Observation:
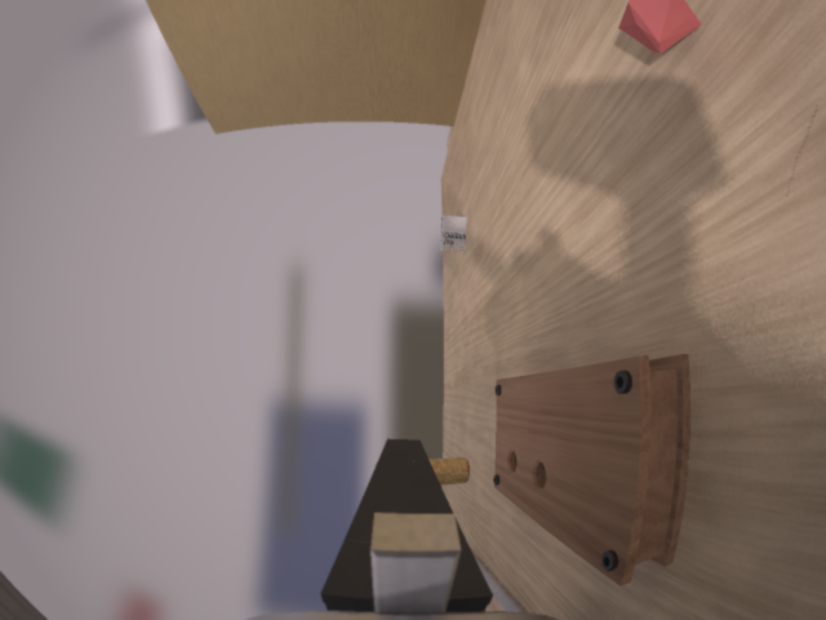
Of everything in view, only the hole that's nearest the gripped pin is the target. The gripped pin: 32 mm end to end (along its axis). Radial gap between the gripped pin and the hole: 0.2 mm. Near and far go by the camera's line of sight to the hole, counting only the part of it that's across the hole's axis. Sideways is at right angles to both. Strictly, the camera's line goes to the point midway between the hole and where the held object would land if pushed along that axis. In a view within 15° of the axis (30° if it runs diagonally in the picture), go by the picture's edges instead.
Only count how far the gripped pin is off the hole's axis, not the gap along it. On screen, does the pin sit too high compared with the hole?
Yes
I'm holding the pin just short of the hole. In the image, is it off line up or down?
up
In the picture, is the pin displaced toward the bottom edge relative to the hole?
No
